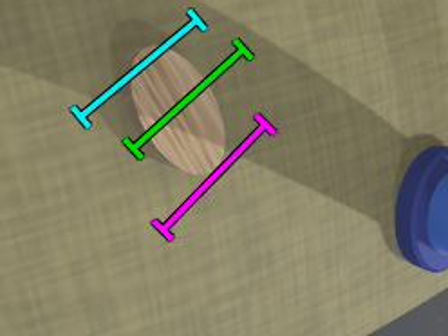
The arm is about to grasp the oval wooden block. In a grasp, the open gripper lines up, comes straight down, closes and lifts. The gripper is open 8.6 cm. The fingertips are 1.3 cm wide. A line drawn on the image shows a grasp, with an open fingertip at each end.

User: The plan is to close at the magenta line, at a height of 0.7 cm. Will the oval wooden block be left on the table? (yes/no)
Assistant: yes
